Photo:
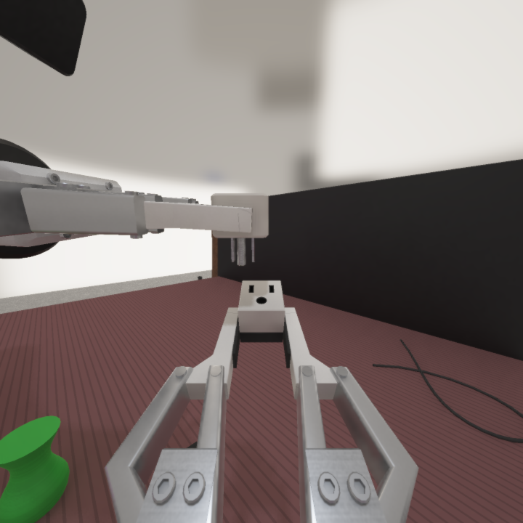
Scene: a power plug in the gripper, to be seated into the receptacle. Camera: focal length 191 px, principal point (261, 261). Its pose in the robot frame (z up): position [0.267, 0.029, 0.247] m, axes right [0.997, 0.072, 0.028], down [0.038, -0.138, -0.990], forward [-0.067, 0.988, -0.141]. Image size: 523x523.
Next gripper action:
Tilt the power plug's rear end 18° to the near side, pivoting on its tip. Move the power plug 10.9 mm right and 10.6 mm to the near side. Then push it straight in.

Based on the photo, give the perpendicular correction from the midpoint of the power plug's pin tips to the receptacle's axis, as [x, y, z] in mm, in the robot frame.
[12.2, -8.4, -3.3]

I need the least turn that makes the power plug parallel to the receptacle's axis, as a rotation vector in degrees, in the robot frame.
[18, 1, 1]

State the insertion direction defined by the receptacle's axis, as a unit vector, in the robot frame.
[0.00, 0.37, -0.93]

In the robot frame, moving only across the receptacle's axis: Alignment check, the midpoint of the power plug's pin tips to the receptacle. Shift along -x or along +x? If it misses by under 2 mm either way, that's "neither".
+x
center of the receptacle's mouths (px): (261, 293)
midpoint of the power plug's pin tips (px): (242, 263)
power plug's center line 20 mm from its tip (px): (241, 229)
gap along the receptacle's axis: 16.0 mm
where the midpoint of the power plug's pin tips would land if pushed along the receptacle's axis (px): (243, 284)
